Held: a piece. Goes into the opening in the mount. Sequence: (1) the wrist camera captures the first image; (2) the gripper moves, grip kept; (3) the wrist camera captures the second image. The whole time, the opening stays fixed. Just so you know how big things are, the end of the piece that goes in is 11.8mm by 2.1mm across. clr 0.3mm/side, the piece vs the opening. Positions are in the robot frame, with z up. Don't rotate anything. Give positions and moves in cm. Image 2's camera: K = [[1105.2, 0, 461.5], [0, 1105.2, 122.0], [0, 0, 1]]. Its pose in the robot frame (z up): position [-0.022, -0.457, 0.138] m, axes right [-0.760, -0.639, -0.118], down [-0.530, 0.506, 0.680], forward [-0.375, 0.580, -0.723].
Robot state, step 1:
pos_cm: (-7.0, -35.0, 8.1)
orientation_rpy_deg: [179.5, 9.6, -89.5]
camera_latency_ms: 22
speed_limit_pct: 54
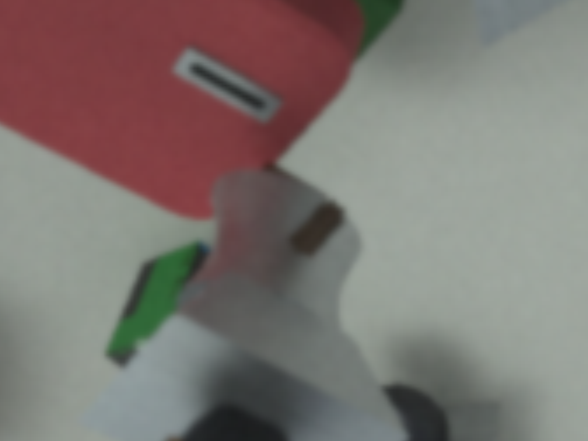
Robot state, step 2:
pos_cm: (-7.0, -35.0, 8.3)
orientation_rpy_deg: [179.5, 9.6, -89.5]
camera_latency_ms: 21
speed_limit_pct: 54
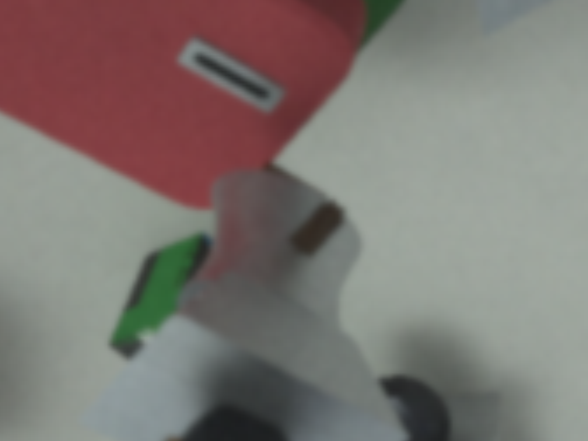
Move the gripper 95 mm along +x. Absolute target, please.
(2.5, -35.0, 8.3)
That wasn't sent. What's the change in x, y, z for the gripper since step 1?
(0.0, 0.0, 0.2)
